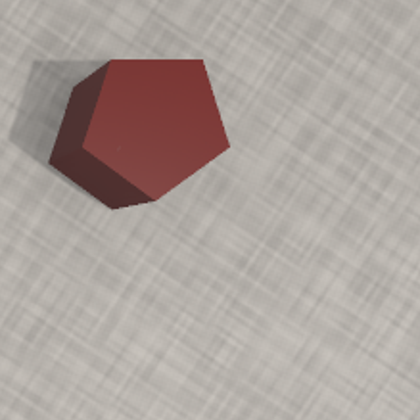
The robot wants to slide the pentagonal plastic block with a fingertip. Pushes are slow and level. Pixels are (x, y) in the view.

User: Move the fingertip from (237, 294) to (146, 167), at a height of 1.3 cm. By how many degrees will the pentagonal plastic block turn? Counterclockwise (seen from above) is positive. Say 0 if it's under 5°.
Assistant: 0
